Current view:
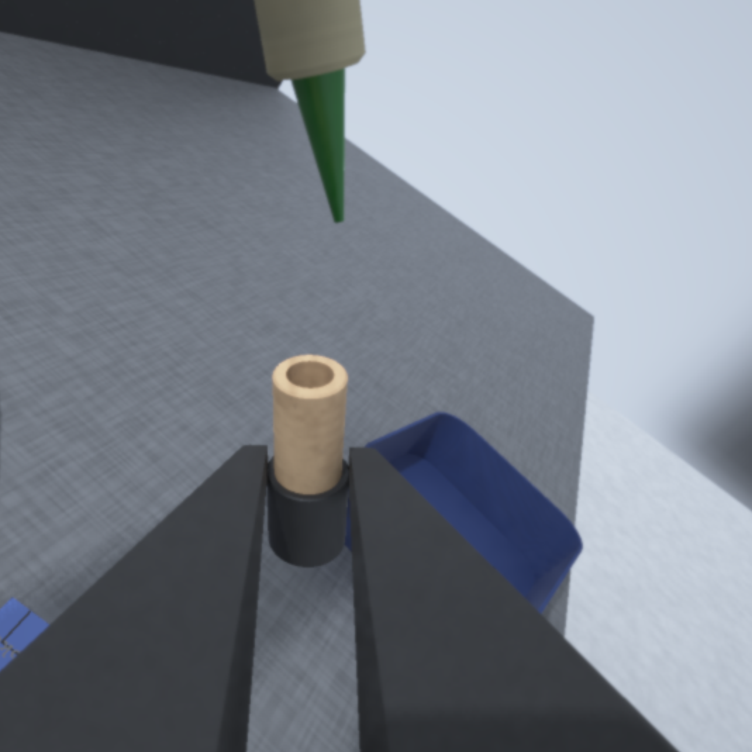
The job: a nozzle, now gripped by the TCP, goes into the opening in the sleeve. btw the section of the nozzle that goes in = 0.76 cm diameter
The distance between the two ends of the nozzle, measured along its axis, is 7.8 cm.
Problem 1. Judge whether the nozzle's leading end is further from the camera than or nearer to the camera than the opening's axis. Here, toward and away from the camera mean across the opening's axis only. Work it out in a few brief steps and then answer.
Tip at (339, 221), opening at (310, 374)
Gap along the axis ≈ 24.5 mm
Pushed straight in, it lands at (332, 359)
Its miss has a component of 15.7 px further from the camera
Scale that way ≈ 3.32 px/mm
Offset = 15.7 / 3.32 = 4.7 mm
Answer: further
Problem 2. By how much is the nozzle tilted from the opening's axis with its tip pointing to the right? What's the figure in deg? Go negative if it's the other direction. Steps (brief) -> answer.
Tip at (339, 221)
20 mm back along its center line: (318, 75)
If it were straight, that would be at (345, 74)
The difference has a component of 27.9 px to the left
At about 7.6 px/mm, that's 27.9 / 7.6 = 3.7 mm
Its back end leans asin(3.7 / 20) = 11° that way, so its tip points to the right
Answer: 11
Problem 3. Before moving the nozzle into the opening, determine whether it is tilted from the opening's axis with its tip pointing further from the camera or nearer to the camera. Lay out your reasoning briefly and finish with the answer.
If it were straight, the nozzle would be seen about 69° from end-on
It's seen about 74° from end-on
Its back end leans 74 - 69 = 5° further from the camera, so its tip points nearer to the camera
Answer: nearer
